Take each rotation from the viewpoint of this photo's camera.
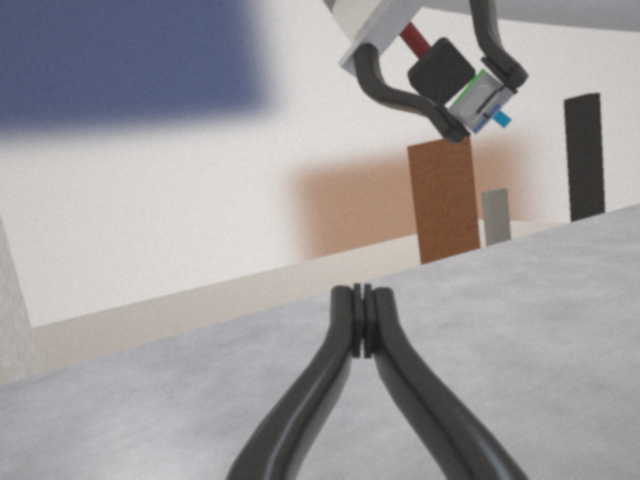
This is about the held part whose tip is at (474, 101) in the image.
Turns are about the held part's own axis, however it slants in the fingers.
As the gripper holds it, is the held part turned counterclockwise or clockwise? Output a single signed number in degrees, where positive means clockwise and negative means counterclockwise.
-6
